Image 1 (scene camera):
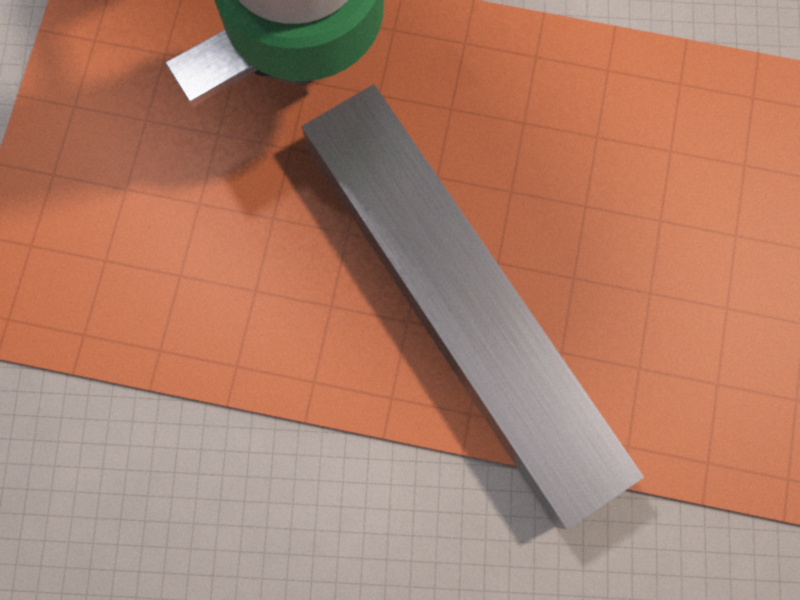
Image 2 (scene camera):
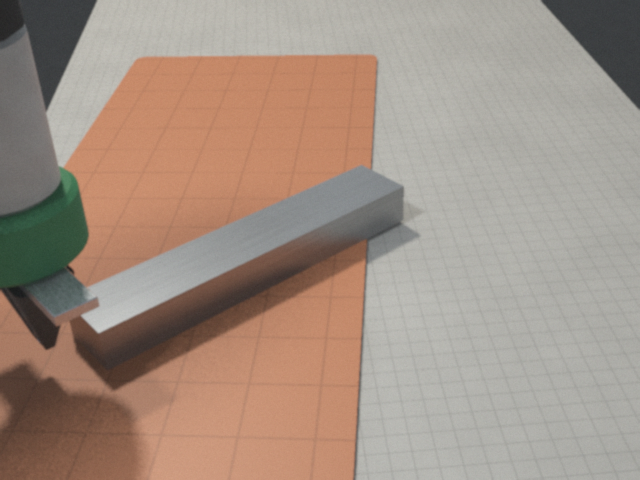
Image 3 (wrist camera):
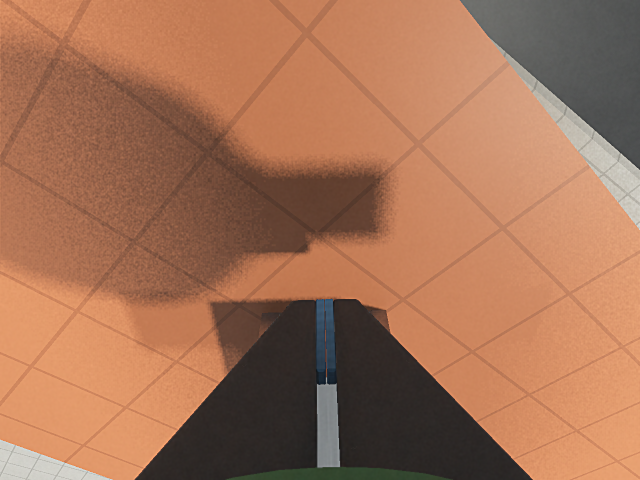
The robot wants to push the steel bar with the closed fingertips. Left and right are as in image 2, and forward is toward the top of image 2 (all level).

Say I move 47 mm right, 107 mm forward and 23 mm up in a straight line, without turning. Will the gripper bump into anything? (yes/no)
yes
